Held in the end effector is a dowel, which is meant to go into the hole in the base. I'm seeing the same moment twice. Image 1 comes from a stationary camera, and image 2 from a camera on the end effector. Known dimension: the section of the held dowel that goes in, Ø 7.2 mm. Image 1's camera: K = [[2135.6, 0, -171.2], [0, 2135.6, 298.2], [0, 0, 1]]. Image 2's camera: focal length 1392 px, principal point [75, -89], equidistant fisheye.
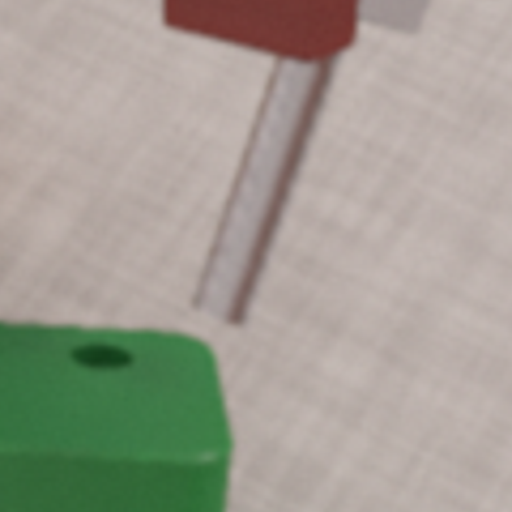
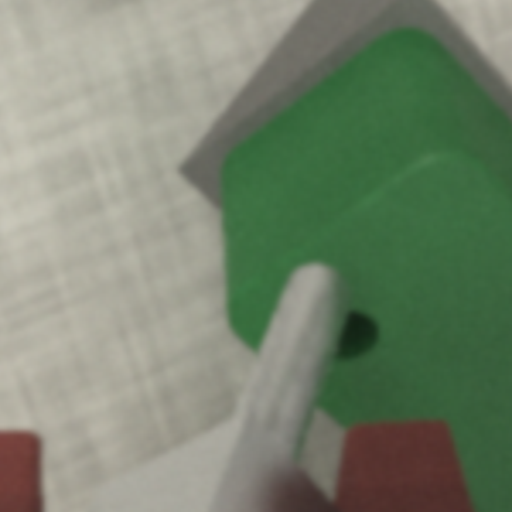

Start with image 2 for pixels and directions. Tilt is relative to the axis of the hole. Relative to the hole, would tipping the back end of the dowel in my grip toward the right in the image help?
Yes
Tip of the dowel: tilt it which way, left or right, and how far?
15° to the left
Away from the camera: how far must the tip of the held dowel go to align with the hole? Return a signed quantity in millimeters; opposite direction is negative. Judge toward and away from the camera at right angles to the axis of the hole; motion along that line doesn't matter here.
13.6
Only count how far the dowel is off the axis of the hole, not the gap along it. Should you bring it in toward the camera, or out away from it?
Out away from it
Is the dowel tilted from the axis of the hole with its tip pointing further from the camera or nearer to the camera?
further
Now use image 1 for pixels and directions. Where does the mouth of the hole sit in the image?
[101, 356]
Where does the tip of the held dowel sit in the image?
[220, 314]
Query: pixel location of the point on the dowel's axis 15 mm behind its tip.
[263, 191]
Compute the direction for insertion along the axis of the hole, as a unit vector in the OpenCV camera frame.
[-0.02, 0.93, 0.38]
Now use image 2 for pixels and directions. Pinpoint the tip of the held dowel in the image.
[318, 293]
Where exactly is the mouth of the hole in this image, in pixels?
[347, 335]
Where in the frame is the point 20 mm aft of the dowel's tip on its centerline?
[278, 402]
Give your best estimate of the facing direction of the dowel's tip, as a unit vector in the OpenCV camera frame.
[0.34, -0.29, 0.90]
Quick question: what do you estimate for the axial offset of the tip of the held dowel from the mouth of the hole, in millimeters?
8.3
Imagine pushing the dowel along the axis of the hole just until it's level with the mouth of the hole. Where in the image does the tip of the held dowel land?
[312, 248]
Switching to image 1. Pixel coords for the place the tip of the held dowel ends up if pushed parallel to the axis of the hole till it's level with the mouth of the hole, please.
[214, 380]
